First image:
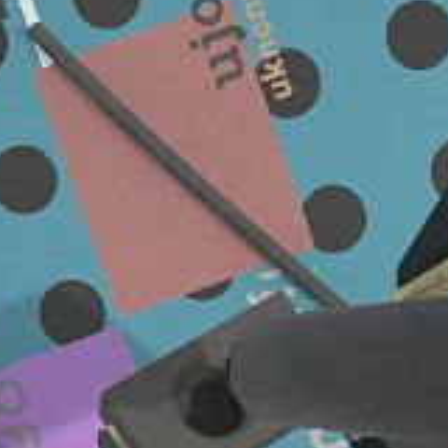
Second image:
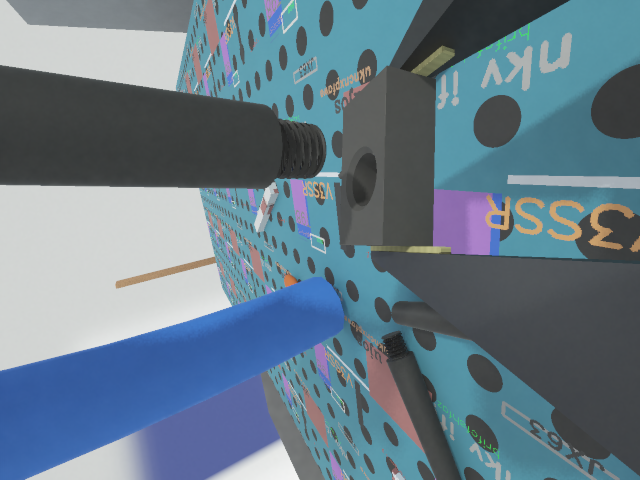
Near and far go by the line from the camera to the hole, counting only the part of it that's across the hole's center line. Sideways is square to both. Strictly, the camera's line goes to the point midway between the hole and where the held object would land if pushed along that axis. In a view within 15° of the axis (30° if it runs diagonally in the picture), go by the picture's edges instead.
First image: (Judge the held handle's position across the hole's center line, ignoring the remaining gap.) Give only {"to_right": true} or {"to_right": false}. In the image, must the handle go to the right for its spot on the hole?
{"to_right": false}

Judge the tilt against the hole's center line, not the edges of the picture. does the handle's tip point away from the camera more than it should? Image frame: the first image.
yes

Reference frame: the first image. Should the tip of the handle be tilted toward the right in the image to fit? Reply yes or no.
yes

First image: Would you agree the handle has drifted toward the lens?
No
